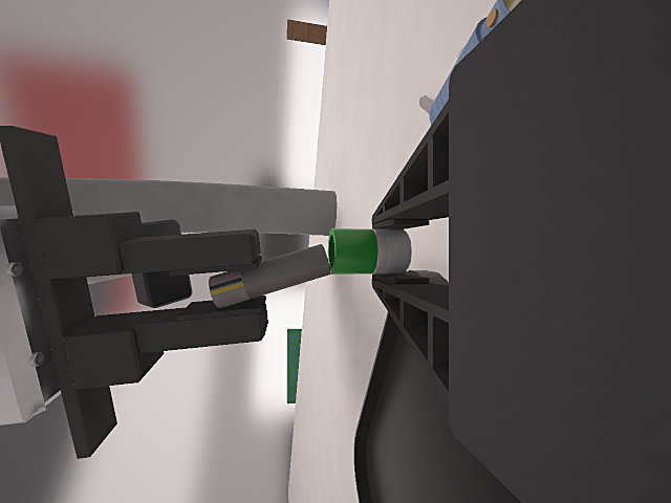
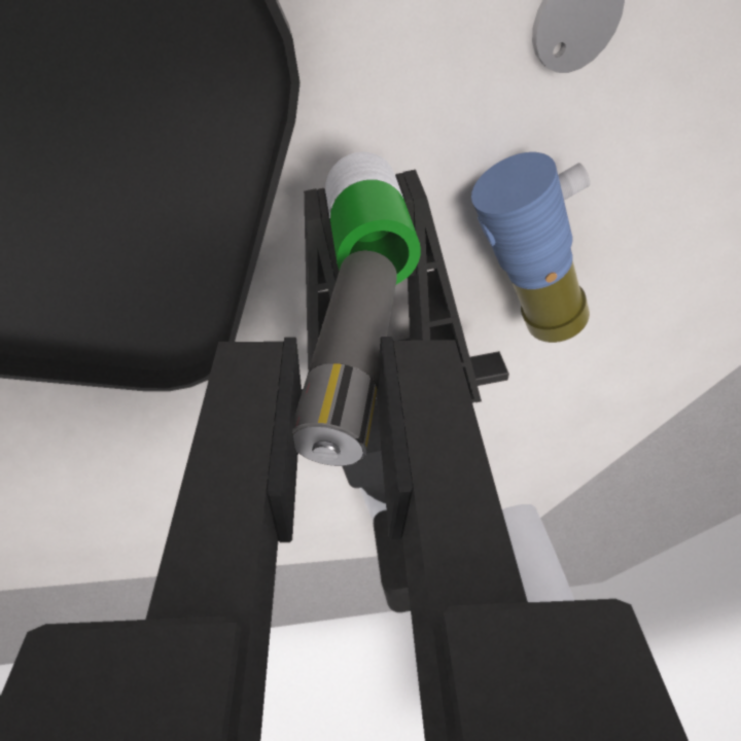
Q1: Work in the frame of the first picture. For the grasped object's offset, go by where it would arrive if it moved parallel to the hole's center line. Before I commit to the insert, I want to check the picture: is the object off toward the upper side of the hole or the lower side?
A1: It's off toward the lower side in the picture.

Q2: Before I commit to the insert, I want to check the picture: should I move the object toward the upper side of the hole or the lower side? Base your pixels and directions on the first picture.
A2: Move it toward the upper side in the picture.

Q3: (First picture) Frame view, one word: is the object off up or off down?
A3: down

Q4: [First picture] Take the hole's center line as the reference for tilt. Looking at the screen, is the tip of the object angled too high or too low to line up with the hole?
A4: Too high

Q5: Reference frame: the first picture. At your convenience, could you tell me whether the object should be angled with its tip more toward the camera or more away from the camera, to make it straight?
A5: Away

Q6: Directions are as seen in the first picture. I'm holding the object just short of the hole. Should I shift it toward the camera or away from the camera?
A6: I should shift it away from the camera.
